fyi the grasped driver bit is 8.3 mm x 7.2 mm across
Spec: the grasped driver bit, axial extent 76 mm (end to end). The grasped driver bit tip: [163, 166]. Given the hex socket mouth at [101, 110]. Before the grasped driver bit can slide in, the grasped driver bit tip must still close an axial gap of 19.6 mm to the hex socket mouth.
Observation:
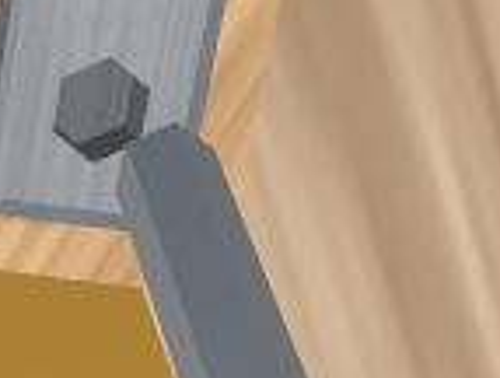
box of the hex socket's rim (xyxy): [53, 59, 149, 160]
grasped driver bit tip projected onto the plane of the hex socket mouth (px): [127, 125]
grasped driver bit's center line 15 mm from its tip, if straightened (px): [195, 203]

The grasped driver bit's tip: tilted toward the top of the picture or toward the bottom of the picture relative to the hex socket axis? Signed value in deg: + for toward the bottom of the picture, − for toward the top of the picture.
-19

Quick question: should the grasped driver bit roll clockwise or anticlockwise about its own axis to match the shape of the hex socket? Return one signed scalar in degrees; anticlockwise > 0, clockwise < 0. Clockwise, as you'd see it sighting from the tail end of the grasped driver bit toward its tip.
-2

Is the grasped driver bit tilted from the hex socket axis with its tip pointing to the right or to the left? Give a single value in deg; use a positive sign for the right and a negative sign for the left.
-3

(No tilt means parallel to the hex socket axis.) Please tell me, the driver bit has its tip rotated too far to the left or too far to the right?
Too far to the left.

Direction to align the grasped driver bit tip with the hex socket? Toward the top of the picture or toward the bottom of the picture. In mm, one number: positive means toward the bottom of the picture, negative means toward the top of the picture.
-1.3
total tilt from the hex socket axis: 19 degrees
